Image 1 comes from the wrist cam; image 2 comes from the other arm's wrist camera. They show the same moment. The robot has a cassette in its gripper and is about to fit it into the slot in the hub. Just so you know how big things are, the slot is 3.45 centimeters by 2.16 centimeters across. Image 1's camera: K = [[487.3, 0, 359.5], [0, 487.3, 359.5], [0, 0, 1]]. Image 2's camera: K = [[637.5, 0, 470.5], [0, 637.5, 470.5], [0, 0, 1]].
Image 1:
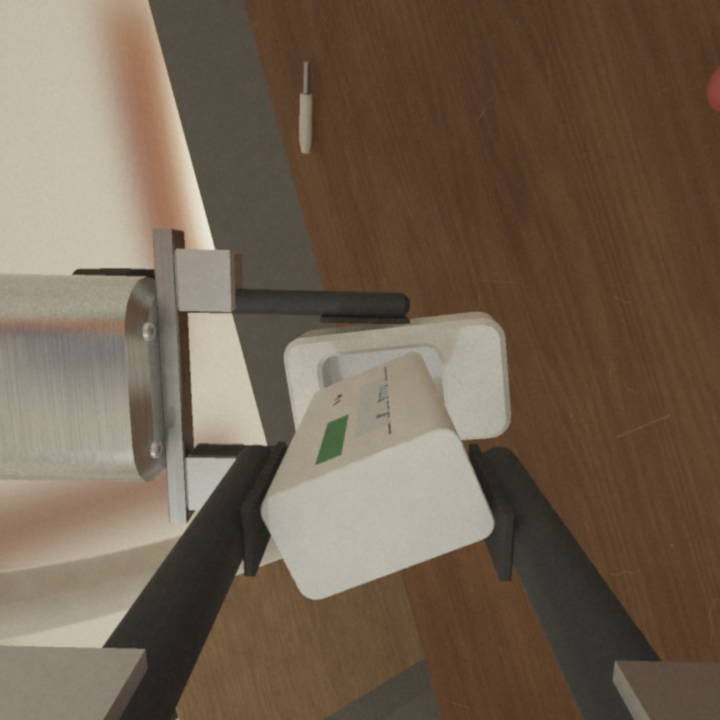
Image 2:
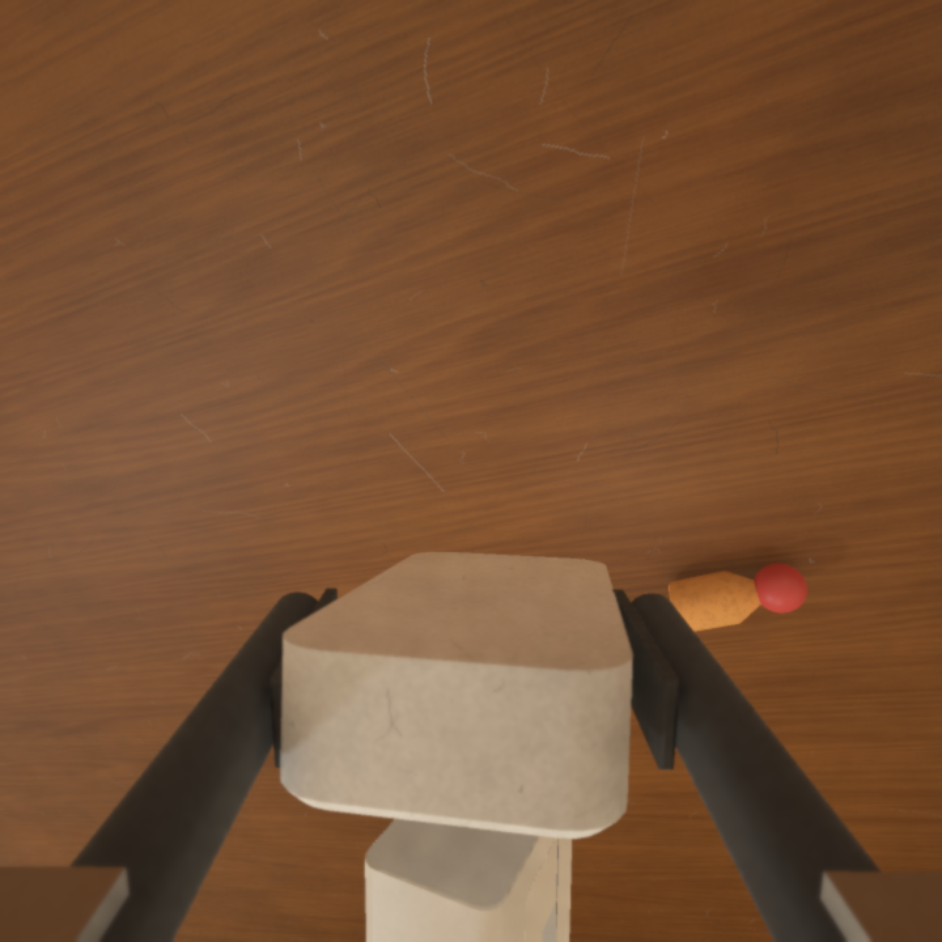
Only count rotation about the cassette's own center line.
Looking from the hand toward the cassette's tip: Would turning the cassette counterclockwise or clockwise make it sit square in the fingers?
clockwise

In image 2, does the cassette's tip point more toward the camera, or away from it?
toward
